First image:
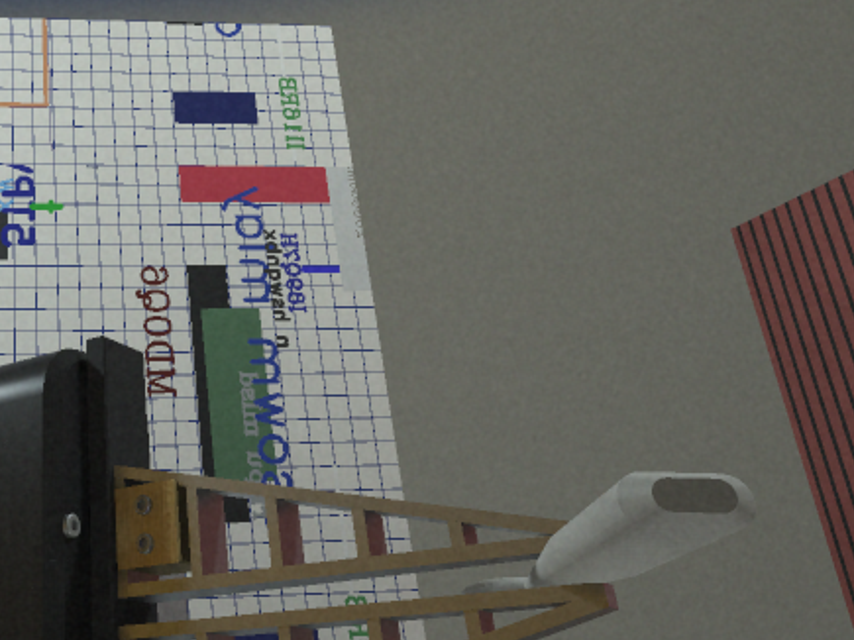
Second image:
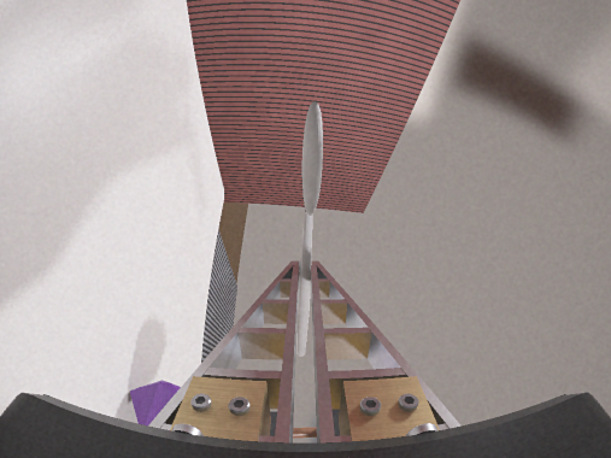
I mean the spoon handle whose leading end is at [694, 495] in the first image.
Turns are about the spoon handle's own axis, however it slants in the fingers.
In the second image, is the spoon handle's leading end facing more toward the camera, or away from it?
Away
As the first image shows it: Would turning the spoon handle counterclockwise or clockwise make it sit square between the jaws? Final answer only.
Counterclockwise
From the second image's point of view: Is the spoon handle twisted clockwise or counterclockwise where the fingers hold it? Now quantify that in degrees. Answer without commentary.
Counterclockwise, 5°
